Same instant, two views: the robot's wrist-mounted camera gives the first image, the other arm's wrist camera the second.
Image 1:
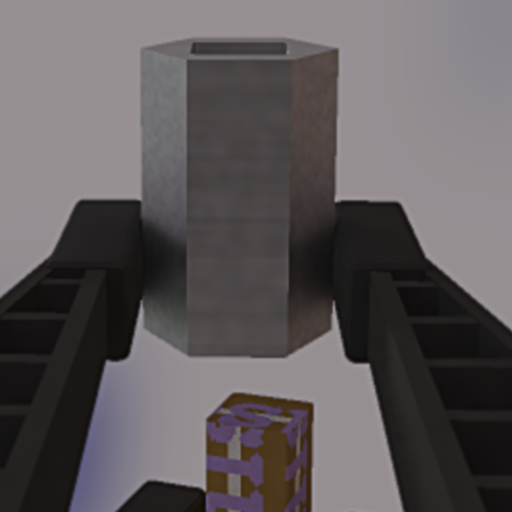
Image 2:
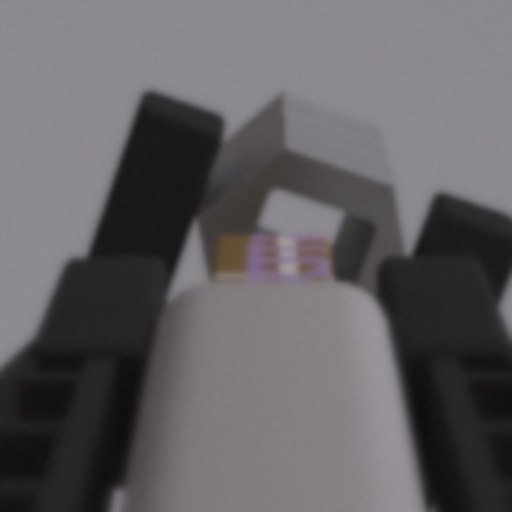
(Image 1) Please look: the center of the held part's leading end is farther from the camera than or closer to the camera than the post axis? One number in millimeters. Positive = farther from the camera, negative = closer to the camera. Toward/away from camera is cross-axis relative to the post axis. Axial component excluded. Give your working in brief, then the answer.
Image 1: leading end at [237, 331], post at [260, 411]
Image 2: leading end at [306, 257], post at [272, 291]
Let g be the gap along the axis, d the offset away from image 1's camera, and s the offset to the right in image 1
s ≈ -2.6 mm
In image 1 it looks 8.6 mm out along the axis: 0.93 g + 0.37 d = 8.6
In image 2 it looks 2.9 mm out along the axis: 0.24 g + 0.92 d + 0.32 s = 2.9
Solving: g = 8.5 mm, d = 1.8 mm
Final answer: 1.8
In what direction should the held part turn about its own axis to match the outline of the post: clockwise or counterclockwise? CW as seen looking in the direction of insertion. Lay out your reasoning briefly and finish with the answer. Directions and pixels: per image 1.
Across its leading end, its midline runs from [149, 330] to [326, 331]
Matched to the post, that would run from [155, 321] to [322, 341]
So it's rolled about 20° counterclockwise
Final answer: clockwise
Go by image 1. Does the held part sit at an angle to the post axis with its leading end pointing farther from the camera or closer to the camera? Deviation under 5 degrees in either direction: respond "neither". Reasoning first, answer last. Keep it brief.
If it were straight, the held part would be seen about 72° from end-on
It's seen about 72° from end-on
Its tail end leans 72 - 72 = 0°
Final answer: neither
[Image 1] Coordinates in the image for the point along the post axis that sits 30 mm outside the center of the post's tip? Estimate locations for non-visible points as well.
[263, 138]
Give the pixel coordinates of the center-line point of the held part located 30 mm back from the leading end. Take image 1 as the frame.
[239, 53]
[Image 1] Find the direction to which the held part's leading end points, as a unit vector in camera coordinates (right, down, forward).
[0.00, 0.97, 0.26]
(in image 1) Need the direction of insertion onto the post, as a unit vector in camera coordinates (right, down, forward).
[0.00, 0.97, 0.26]
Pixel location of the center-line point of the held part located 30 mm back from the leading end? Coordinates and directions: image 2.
[301, 190]
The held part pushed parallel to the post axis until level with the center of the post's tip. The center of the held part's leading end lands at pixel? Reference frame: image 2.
[307, 281]
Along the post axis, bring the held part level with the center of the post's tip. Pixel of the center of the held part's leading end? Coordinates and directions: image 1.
[236, 405]
